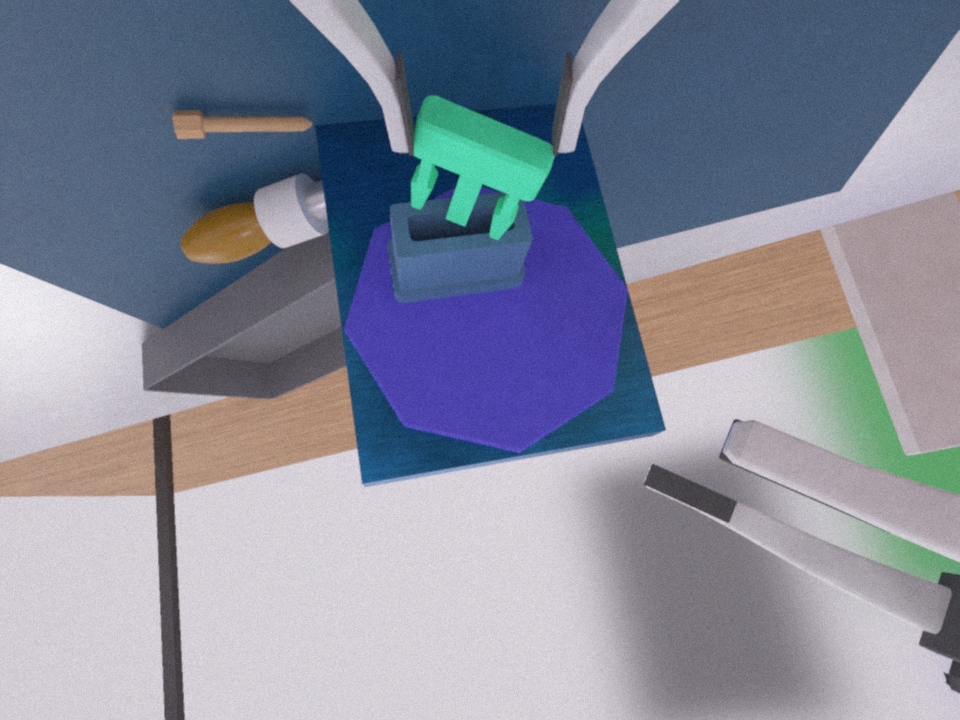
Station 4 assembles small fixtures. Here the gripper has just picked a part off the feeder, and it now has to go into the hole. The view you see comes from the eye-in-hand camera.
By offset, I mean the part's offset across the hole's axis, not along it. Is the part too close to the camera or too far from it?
Too far
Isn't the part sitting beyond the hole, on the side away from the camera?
Yes
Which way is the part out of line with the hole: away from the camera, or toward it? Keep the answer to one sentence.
It is out of line away from the camera.
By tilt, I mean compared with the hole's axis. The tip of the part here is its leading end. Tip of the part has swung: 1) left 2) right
1
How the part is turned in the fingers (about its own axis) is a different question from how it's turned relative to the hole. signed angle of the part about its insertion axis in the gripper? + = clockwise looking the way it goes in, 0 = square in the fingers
+17°
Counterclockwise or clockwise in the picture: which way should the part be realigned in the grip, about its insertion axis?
counterclockwise
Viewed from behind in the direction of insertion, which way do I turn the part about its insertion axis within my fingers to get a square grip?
Anticlockwise
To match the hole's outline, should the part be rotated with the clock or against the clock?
against
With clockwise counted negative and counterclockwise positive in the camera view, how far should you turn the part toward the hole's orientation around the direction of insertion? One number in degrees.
+27°
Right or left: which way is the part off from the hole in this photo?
It's off to the left.
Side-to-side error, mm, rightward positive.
-1.3 mm
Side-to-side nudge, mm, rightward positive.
1.3 mm
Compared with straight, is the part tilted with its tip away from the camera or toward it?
It's tilted with its tip toward the camera.
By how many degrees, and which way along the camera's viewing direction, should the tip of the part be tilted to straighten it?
2° away from the camera
